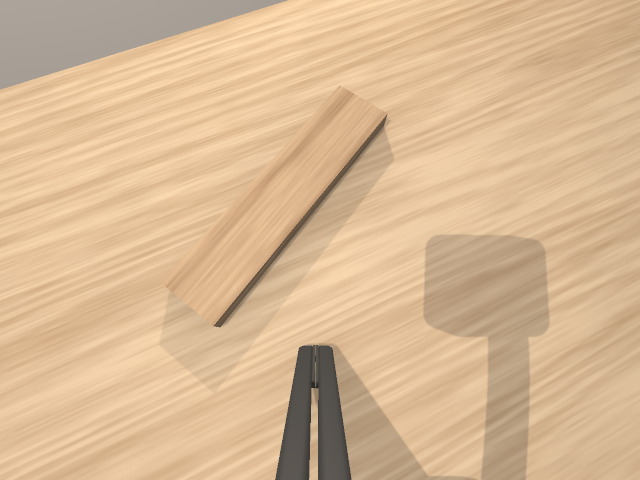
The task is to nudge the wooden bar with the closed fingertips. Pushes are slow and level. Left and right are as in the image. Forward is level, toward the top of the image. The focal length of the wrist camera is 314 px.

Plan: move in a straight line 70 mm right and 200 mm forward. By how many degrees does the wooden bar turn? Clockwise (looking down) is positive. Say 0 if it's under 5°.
0

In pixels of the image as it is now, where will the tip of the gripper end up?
[413, 54]
